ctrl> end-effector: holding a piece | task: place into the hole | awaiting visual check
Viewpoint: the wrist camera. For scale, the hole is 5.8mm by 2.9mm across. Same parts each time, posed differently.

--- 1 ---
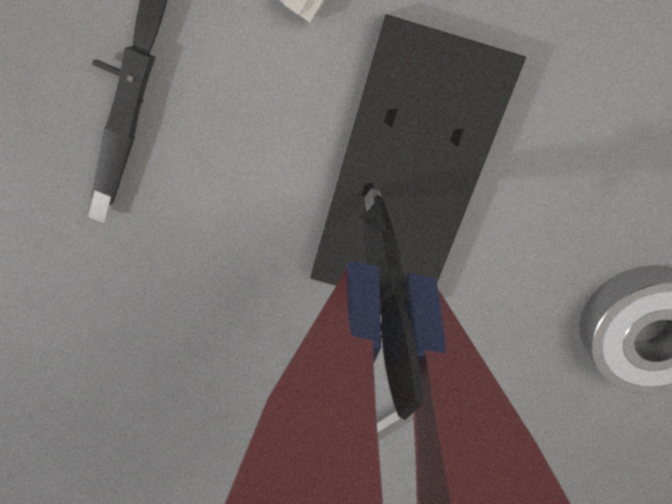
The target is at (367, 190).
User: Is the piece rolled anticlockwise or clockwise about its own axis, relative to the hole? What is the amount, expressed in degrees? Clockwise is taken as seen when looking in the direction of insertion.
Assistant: 20° clockwise

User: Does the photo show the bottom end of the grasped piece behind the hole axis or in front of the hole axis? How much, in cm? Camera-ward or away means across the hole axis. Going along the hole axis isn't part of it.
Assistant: 0.0 cm

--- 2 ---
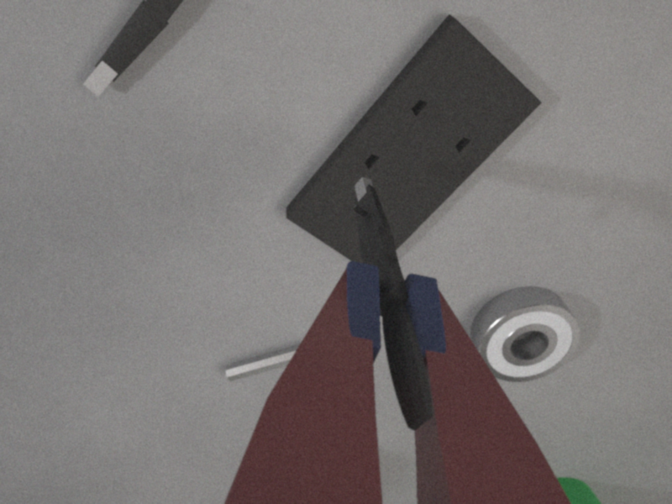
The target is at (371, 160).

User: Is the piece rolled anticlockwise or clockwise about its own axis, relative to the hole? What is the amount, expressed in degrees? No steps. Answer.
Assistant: 1° anticlockwise

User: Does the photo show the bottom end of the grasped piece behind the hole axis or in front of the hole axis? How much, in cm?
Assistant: 0.4 cm in front

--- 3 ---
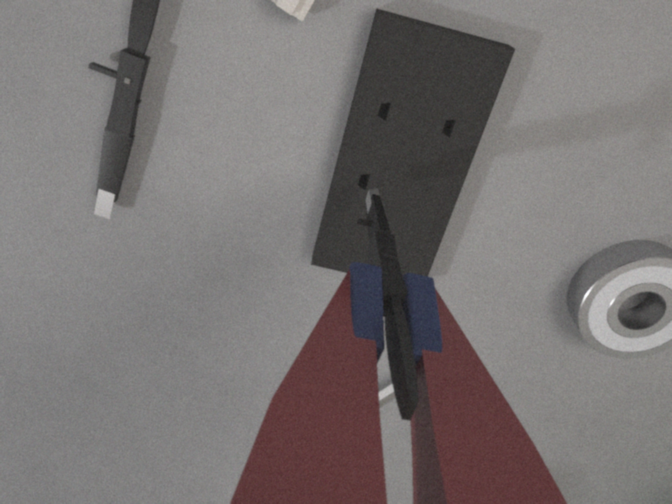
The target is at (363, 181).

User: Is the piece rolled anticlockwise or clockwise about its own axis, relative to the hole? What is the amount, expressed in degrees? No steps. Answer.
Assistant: 0°

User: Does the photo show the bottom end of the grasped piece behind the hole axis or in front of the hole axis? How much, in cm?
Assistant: 0.0 cm

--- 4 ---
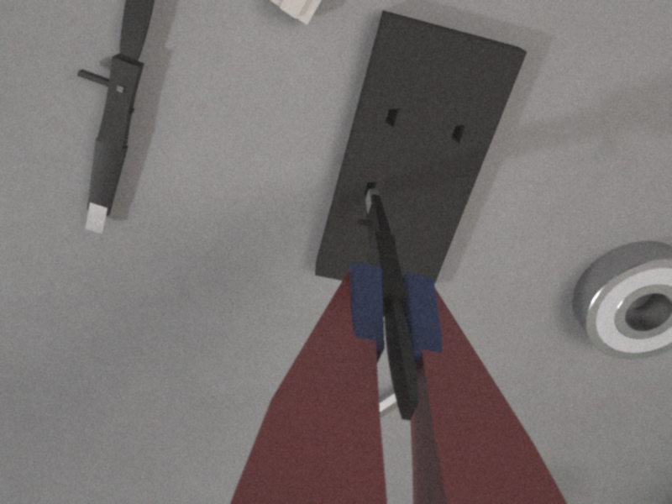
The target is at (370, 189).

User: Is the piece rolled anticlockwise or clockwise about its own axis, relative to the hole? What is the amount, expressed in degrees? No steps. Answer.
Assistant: 0°

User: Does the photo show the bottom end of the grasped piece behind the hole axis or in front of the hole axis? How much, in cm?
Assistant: 0.0 cm

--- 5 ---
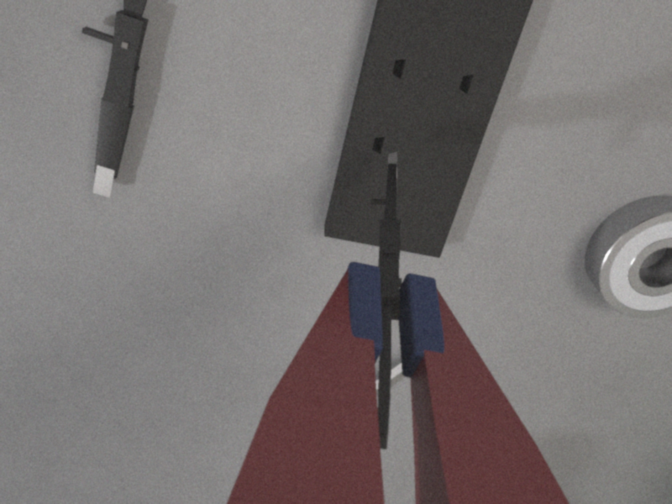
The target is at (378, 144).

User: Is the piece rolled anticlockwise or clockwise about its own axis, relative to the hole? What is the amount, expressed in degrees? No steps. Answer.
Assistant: 16° anticlockwise

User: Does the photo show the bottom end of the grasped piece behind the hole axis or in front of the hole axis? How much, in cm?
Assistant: 0.1 cm behind

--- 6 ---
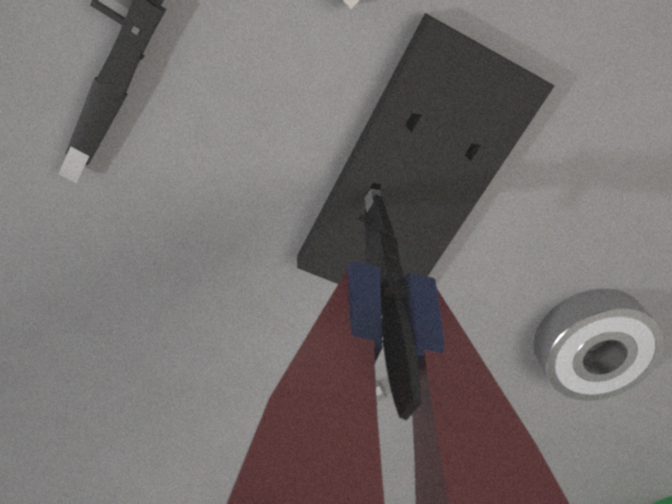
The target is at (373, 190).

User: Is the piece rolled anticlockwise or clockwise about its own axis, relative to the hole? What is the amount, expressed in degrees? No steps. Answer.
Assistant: 3° clockwise

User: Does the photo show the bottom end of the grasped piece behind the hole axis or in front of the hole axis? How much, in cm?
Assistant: 0.1 cm behind

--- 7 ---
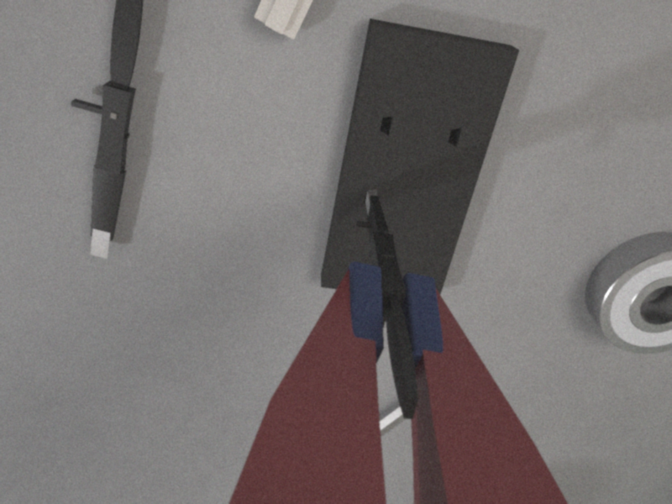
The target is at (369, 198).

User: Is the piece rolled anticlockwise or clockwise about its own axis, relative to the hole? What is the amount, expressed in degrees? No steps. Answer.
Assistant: 2° anticlockwise

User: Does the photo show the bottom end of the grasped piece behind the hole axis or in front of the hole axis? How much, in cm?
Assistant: 0.1 cm in front

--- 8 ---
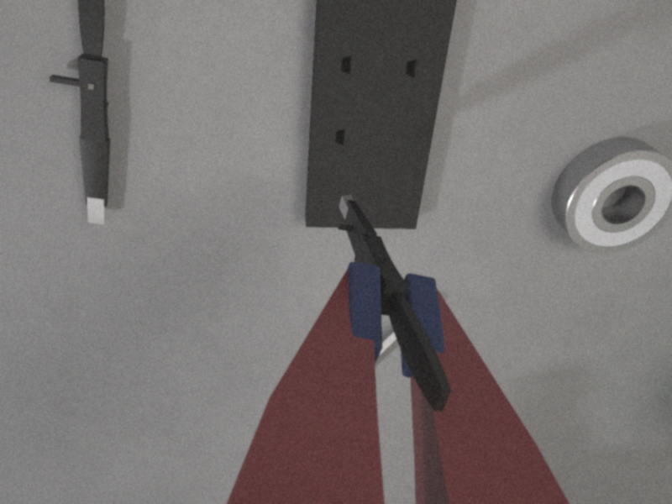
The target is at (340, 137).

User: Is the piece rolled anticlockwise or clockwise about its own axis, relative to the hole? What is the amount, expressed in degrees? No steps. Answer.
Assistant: 10° clockwise

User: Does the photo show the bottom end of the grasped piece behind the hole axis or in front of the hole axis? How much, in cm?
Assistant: 1.1 cm behind
